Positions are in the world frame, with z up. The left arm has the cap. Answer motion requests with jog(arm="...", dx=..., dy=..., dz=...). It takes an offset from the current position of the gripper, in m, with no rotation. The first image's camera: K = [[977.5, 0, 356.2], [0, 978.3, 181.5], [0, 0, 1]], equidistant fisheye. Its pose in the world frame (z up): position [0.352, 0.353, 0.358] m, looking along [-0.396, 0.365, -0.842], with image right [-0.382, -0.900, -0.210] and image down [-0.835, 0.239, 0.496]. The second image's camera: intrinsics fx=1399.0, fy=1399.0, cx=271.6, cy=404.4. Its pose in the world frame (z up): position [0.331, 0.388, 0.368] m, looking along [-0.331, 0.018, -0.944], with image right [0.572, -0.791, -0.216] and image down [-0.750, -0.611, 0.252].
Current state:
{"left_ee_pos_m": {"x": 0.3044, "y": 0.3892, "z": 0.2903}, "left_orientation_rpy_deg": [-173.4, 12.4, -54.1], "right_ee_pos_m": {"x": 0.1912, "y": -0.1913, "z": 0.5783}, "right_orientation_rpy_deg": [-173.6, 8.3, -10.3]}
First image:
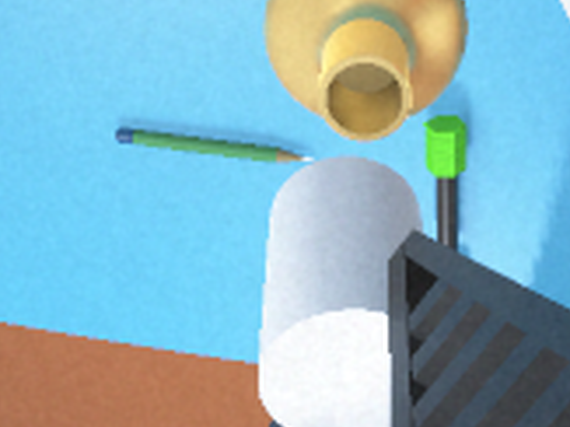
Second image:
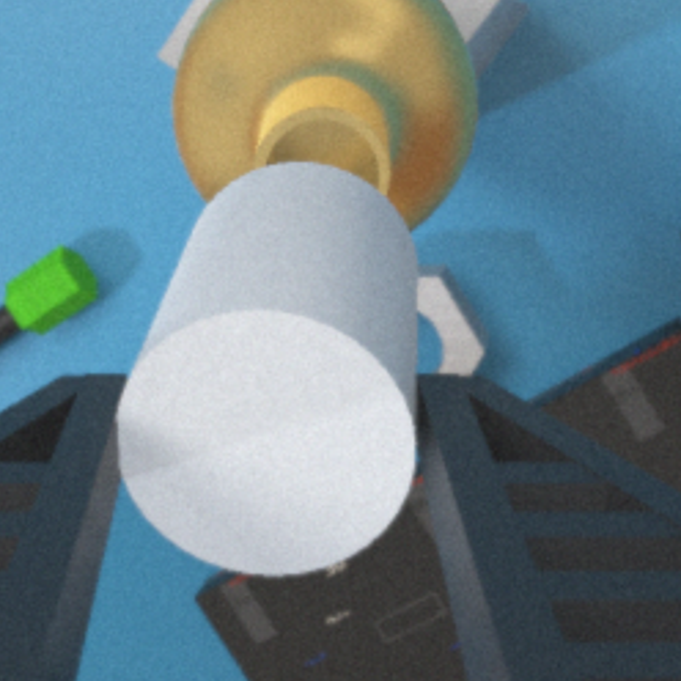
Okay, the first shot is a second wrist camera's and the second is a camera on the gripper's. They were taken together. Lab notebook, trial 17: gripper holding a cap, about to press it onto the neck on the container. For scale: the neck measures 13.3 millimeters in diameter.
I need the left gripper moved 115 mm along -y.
jog(arm="left", dx=0.0000, dy=-0.1150, dz=0.0000)
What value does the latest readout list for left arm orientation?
[-173.4, 12.4, -54.1]
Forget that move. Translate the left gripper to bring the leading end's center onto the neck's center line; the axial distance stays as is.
jog(arm="left", dx=-0.0005, dy=-0.0017, dz=-0.0004)
